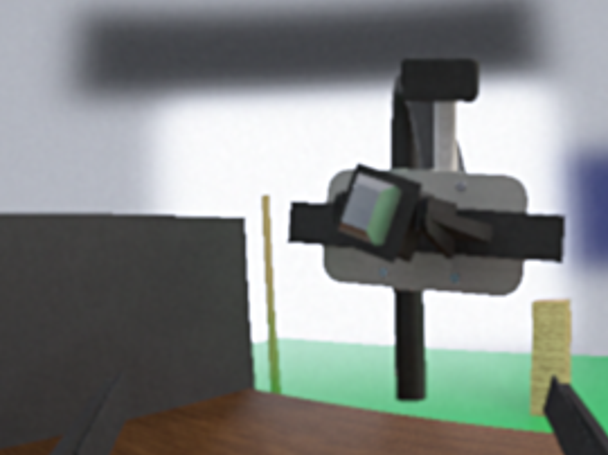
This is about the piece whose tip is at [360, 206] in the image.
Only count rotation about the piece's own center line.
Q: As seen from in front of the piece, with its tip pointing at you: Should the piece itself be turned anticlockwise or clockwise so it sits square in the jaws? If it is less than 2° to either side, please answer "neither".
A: Anticlockwise
